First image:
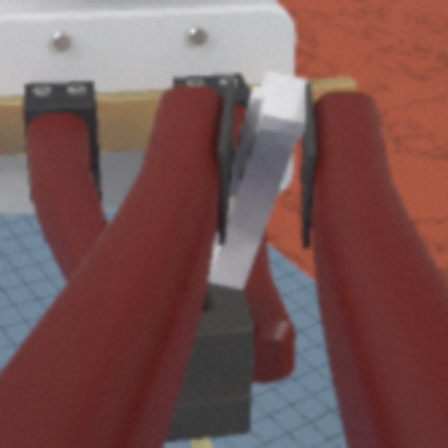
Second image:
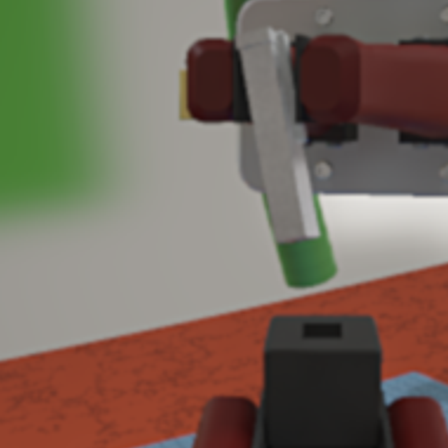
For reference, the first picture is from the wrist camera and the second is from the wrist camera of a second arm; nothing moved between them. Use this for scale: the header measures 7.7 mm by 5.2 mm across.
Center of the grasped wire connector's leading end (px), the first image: [226, 267]
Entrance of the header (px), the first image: [193, 295]
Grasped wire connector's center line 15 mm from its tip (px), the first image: [254, 188]
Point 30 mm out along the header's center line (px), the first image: [191, 116]
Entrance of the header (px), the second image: [322, 330]
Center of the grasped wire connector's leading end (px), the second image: [298, 240]
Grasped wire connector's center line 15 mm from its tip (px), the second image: [278, 135]
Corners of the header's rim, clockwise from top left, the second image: [303, 323], [341, 323], [343, 338], [302, 338]
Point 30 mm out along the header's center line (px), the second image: [322, 100]
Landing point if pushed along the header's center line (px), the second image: [298, 315]
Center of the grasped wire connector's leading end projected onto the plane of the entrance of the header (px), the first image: [226, 327]
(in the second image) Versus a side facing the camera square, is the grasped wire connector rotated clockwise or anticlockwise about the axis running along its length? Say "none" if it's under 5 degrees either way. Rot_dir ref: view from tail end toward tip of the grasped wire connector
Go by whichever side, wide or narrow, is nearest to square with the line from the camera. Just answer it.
Clockwise
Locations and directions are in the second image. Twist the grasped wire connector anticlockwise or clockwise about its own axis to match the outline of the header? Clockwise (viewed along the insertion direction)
Anticlockwise
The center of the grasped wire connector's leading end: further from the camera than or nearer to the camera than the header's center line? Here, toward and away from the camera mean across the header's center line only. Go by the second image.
Further
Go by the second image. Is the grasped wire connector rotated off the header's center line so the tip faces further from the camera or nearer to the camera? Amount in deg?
12 degrees nearer
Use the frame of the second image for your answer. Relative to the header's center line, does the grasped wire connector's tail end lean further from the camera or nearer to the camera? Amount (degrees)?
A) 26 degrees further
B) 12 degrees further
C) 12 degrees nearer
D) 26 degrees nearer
B
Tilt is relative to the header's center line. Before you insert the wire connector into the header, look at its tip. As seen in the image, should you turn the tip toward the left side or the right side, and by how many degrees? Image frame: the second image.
The left side, 10 degrees
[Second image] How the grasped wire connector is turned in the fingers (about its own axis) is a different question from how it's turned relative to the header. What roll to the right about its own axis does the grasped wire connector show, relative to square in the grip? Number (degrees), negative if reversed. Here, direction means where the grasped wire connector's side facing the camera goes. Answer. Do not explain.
-1
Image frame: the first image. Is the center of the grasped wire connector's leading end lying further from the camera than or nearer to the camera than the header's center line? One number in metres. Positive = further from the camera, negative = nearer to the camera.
-0.0071
